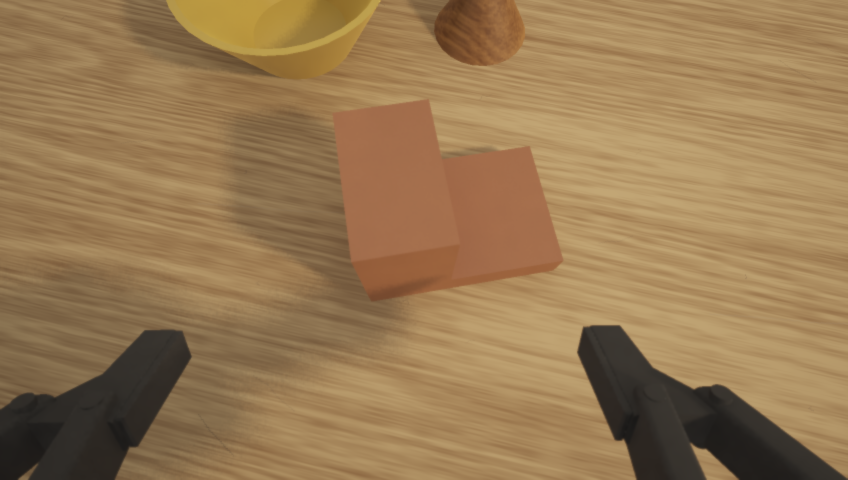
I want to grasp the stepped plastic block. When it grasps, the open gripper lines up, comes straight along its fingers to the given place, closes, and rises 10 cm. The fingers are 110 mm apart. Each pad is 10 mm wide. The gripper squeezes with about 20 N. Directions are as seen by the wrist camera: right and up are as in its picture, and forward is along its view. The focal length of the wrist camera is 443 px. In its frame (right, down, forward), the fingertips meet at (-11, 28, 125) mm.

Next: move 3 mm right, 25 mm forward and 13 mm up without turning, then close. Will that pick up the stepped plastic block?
No.
